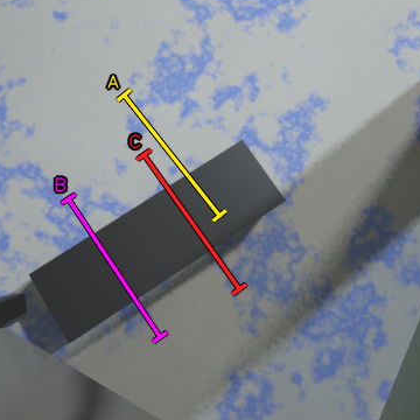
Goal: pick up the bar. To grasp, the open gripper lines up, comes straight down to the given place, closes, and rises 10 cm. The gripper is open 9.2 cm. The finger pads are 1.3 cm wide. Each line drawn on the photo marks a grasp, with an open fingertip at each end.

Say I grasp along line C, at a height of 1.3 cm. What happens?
It's held firmly, and lifts cleanly.
